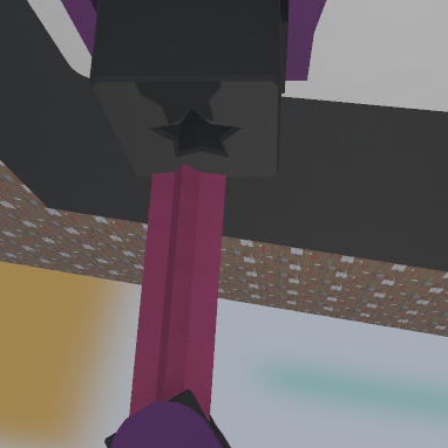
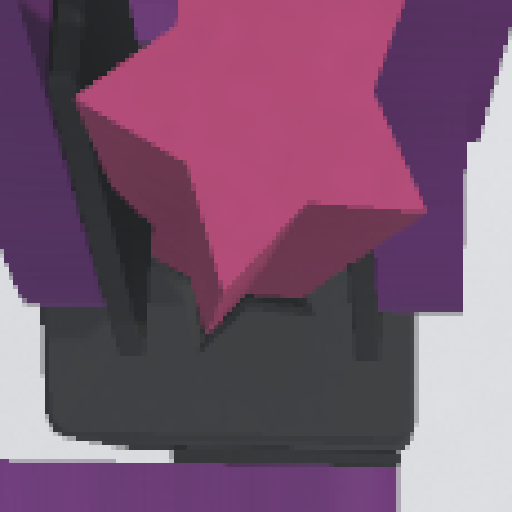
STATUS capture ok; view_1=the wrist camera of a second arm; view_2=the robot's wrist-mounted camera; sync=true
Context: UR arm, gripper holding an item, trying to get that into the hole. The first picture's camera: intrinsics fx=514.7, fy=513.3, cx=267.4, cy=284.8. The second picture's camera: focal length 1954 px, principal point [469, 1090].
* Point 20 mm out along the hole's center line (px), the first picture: [191, 296]
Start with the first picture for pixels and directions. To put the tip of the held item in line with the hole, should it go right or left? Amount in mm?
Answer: 0.4 mm right
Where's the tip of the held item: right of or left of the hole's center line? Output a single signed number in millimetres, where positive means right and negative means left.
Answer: -0.4
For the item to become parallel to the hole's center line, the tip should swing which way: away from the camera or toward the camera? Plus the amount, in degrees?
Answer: 6° away
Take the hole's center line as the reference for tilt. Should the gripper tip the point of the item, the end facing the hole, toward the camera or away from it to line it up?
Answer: Away from it
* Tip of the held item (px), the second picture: [226, 245]
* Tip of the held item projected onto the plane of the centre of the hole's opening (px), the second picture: [235, 257]
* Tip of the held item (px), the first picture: [191, 179]
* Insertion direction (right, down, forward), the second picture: [-0.04, -0.29, 0.96]
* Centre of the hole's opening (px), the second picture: [227, 247]
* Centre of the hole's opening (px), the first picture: [197, 136]
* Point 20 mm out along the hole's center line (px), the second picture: [190, 192]
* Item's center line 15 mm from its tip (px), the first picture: [181, 304]
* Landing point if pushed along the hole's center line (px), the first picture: [193, 138]
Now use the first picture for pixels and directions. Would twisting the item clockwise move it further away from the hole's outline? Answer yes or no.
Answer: No
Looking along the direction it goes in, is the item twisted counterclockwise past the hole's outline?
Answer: Yes.
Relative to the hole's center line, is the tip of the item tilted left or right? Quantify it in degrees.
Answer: 2° right
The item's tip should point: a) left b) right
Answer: a
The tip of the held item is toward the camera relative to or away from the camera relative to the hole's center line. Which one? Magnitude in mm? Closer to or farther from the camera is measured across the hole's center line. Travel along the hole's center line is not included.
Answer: 0.5 mm away
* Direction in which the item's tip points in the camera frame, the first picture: [0.05, -0.98, 0.19]
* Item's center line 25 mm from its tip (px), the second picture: [237, 207]
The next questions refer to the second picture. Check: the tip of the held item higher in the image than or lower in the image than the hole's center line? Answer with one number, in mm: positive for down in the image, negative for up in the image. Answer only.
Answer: +0.5
